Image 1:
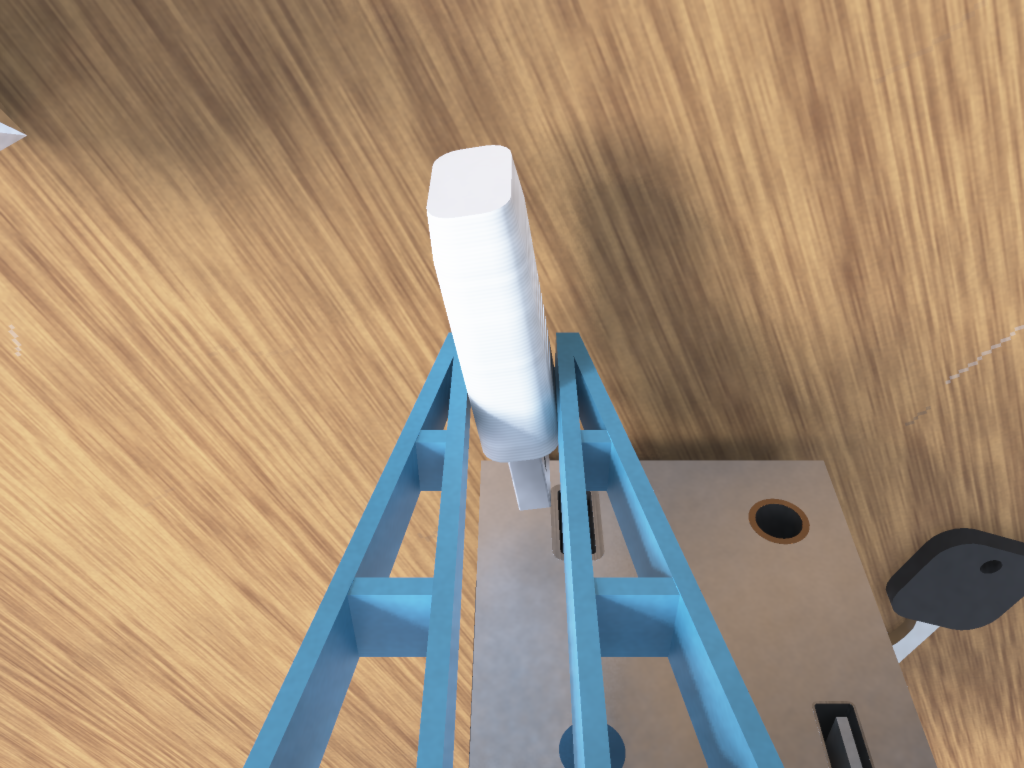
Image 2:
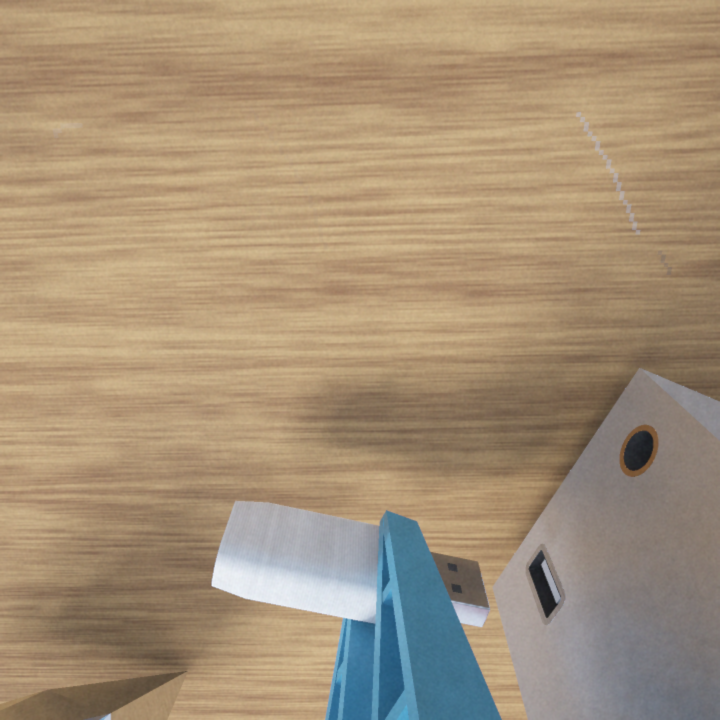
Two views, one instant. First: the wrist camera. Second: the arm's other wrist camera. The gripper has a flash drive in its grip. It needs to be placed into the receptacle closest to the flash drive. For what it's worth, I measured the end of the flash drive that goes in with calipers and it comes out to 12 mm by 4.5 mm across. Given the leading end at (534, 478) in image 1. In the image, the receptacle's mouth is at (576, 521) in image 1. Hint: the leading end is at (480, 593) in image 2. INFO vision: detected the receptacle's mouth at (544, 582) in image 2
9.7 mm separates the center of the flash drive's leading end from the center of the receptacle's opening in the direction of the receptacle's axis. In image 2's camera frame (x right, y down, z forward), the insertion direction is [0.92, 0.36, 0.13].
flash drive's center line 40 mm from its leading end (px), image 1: (483, 238)
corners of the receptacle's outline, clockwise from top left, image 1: (557, 489), (590, 489), (596, 554), (560, 554)
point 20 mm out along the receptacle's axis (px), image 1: (582, 422)
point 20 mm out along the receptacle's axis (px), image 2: (445, 547)
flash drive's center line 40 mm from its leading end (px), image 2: (266, 549)
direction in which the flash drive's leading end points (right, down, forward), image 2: [0.97, 0.22, 0.07]
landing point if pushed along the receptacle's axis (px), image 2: (527, 609)
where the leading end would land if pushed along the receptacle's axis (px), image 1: (533, 524)
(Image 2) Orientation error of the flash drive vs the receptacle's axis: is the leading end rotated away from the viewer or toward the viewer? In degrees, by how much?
toward, 6°
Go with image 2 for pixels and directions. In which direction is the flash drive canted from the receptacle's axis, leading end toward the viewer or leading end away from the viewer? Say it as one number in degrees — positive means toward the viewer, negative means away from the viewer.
+6
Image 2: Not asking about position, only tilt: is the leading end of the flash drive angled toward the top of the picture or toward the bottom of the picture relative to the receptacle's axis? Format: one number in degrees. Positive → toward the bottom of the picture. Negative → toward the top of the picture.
-7
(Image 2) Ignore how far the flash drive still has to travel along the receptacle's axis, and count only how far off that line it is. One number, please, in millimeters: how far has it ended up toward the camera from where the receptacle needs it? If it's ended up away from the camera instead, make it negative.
-3.4 mm
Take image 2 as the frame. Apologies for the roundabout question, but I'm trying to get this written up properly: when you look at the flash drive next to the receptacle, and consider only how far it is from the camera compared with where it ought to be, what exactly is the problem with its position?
It's too far from the camera
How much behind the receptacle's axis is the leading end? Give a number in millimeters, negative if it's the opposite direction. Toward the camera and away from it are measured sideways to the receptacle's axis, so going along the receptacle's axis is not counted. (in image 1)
-1.0
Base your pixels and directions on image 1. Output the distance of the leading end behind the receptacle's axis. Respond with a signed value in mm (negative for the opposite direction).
-1.0
